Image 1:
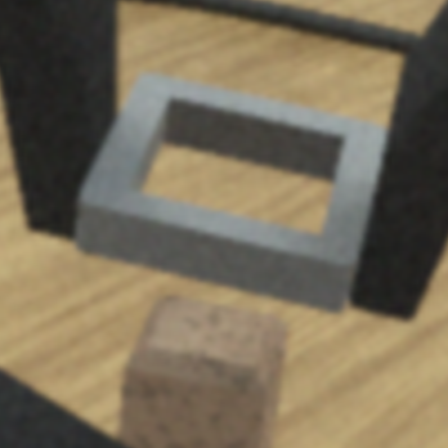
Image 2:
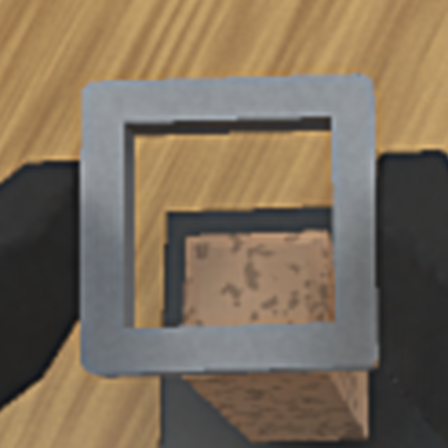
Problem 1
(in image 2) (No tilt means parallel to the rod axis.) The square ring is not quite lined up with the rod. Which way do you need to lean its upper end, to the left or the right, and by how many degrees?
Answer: To the left, 4.0°
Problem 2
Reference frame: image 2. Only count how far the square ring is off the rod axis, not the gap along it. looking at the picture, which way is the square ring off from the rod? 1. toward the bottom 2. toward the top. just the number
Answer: 2
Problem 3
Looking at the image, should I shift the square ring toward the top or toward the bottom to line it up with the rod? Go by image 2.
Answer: Shift it toward the bottom of the image.
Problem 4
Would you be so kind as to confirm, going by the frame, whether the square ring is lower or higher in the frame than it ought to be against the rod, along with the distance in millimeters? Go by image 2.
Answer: Higher, 3.9 mm
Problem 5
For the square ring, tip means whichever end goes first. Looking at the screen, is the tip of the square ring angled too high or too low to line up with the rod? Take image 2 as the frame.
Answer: Too high
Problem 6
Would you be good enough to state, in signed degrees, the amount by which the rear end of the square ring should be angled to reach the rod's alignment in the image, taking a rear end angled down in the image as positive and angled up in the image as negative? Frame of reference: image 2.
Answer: -6.8°
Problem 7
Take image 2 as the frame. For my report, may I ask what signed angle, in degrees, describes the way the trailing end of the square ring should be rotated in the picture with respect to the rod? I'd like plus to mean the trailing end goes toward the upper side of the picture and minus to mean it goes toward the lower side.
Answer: +6.8°
